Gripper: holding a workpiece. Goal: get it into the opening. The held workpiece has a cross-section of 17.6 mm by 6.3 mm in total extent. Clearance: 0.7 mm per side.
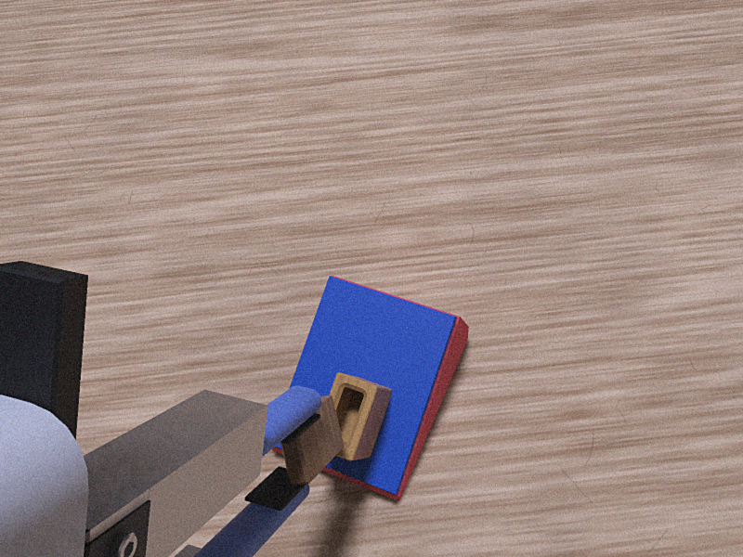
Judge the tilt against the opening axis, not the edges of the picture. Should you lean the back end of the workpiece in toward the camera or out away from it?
toward
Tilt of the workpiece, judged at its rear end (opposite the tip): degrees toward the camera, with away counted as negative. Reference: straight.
-4°
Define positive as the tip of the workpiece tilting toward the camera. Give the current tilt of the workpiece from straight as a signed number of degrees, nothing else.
4
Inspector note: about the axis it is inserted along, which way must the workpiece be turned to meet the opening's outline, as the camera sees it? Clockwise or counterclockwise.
clockwise
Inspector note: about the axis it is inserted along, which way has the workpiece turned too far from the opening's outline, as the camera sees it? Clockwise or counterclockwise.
counterclockwise
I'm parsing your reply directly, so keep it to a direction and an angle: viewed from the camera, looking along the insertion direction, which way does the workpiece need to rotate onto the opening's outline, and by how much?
clockwise 29°
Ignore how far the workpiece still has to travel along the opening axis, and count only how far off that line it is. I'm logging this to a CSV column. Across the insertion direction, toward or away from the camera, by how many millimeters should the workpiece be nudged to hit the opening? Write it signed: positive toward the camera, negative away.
0.9
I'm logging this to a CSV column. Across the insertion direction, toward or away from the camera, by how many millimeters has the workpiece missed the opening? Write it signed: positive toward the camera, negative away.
-0.9
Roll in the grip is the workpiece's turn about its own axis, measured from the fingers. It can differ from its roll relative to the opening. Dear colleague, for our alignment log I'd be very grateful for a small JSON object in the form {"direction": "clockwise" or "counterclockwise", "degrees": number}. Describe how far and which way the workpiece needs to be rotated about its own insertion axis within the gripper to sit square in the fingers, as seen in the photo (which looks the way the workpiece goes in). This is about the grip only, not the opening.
{"direction": "clockwise", "degrees": 22}
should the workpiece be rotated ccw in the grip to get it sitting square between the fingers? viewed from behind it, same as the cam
no
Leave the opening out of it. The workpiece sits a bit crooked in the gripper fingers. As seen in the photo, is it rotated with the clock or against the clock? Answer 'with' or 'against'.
against
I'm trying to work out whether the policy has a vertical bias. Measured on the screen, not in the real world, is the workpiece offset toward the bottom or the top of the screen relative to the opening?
Bottom
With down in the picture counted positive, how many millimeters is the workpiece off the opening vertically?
1.8 mm
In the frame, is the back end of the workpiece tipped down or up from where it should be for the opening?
down
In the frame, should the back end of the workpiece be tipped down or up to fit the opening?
up
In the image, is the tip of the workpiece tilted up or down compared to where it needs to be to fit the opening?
up
